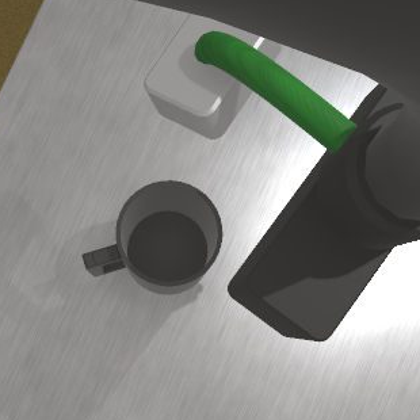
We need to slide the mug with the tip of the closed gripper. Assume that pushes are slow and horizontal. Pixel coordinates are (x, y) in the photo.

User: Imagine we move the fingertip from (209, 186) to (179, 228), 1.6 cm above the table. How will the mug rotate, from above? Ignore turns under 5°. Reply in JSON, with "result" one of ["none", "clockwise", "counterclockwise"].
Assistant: {"result": "none"}

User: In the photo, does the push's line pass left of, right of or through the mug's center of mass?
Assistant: Through it

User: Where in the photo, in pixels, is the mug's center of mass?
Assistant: (160, 246)

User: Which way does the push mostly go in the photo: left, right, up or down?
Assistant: down
